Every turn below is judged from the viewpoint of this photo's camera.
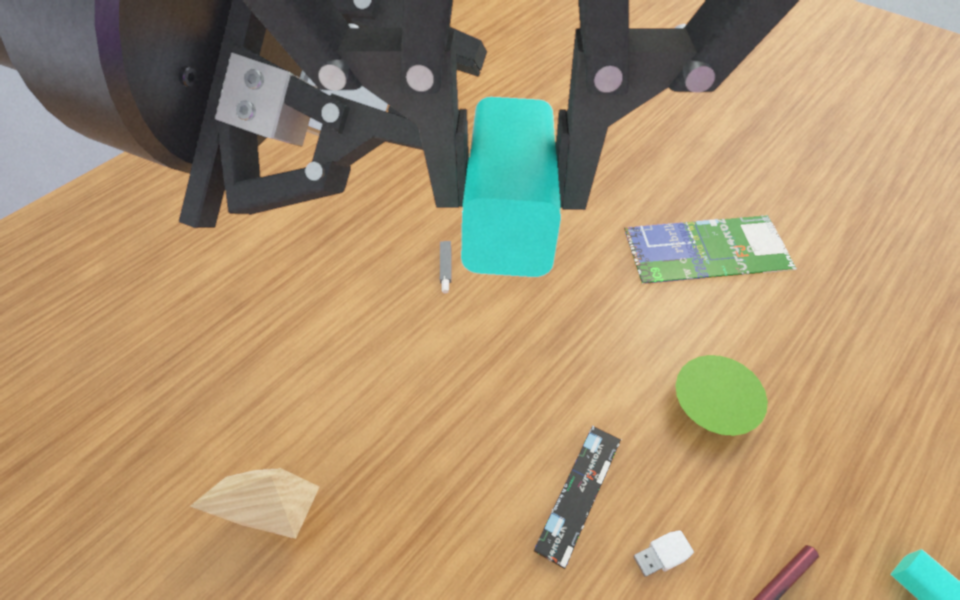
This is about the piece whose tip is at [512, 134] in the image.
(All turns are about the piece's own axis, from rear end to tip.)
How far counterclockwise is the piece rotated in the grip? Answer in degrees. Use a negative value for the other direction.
-3
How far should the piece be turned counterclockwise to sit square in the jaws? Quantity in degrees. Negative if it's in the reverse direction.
3
